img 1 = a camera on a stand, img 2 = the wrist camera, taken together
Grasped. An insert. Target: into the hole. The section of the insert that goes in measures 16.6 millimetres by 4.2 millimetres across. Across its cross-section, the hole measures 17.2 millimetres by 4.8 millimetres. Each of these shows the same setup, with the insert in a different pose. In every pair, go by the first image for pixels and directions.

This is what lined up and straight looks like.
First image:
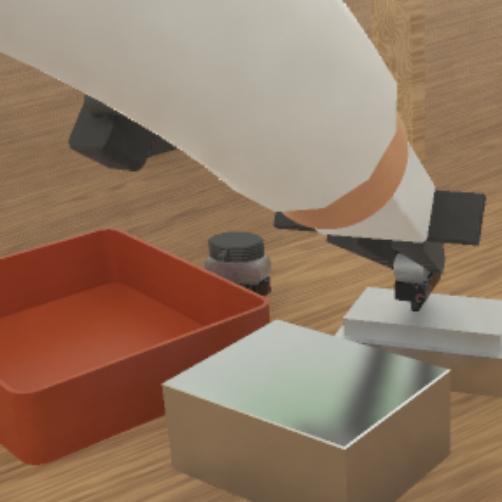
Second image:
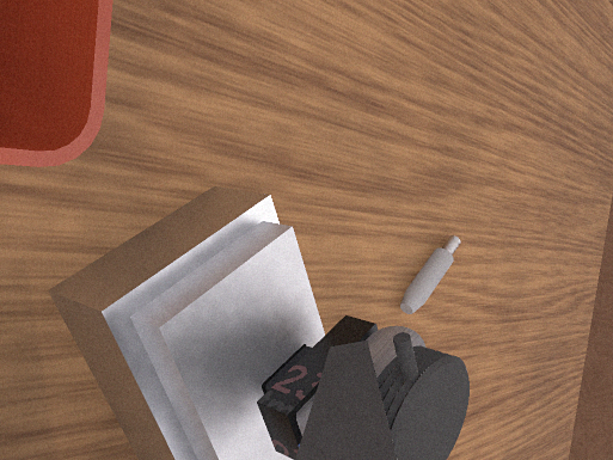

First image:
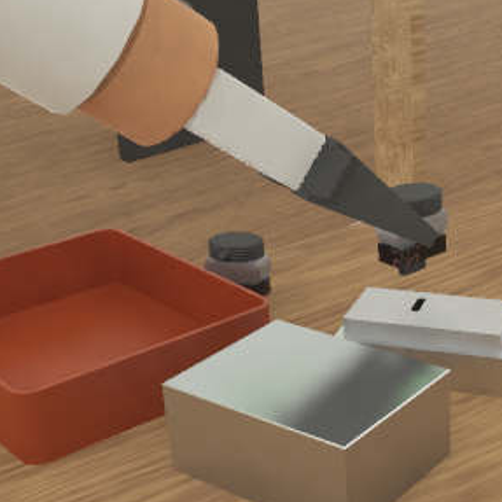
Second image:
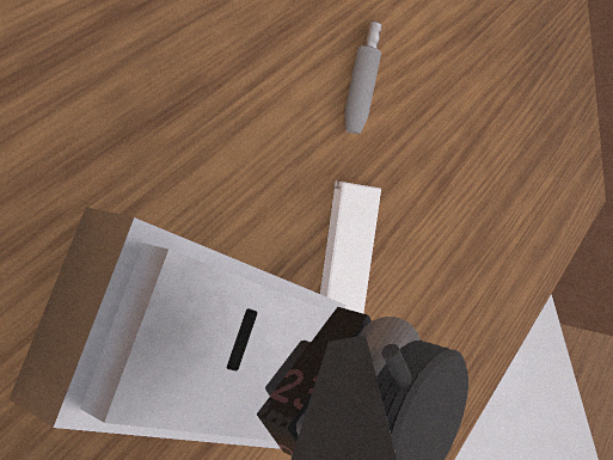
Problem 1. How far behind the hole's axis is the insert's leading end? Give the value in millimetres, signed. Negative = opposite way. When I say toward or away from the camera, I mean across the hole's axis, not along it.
-2.1
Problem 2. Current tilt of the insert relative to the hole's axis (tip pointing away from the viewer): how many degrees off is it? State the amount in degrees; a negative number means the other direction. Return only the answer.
0
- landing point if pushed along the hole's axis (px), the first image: [412, 306]
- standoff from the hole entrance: 20.1 mm

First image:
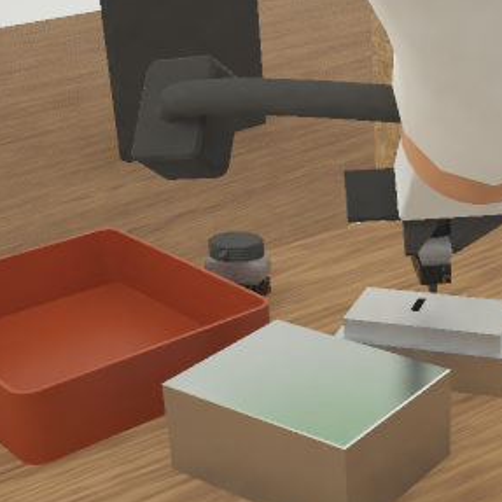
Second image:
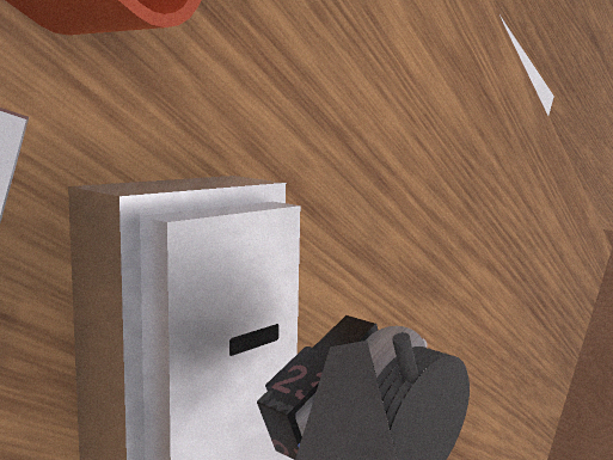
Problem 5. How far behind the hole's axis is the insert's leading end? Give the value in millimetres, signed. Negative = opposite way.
0.5
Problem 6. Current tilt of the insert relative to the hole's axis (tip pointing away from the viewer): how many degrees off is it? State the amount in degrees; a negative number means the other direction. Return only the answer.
0
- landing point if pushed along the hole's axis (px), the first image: [431, 303]
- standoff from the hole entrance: 9.9 mm

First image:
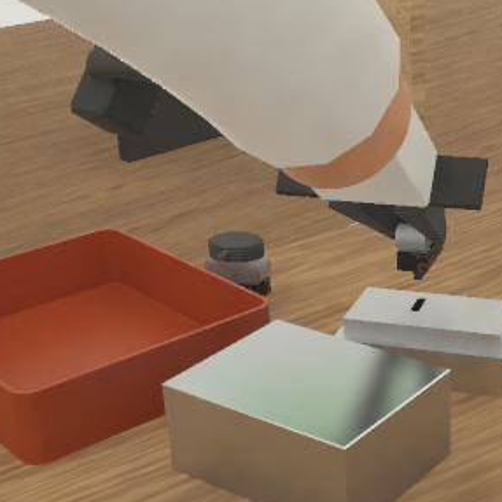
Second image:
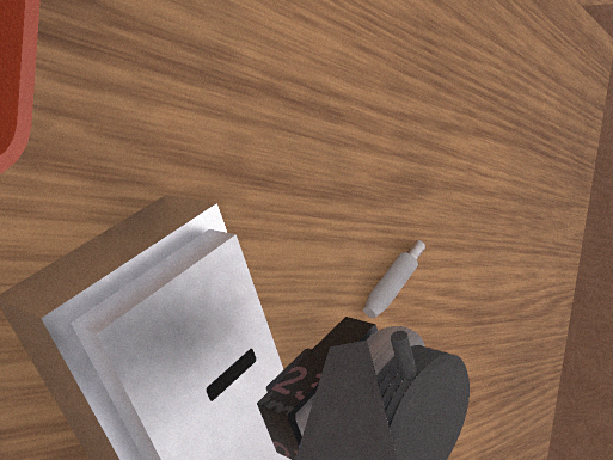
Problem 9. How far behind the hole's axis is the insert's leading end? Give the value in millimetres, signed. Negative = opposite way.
6.3
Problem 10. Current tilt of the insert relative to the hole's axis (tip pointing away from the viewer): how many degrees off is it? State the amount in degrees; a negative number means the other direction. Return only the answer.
0
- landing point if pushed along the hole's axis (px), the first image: [421, 299]
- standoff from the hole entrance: 14.6 mm

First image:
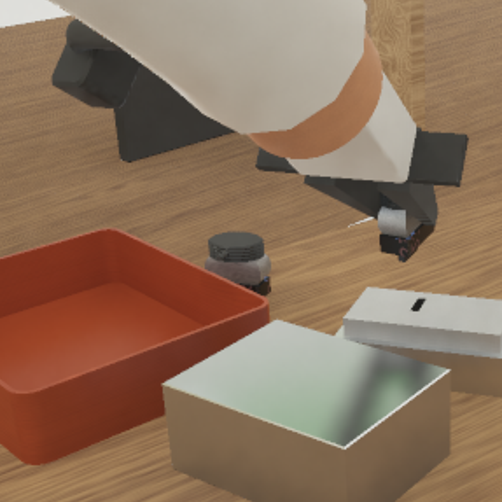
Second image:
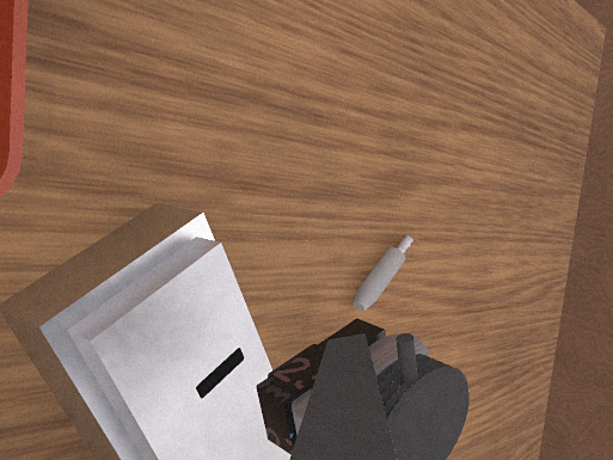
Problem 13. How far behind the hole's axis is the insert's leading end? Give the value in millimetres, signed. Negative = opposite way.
7.5
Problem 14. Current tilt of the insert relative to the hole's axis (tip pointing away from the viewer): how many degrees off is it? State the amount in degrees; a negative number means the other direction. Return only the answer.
5
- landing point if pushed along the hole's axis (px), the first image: [408, 298]
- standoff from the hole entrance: 25.0 mm
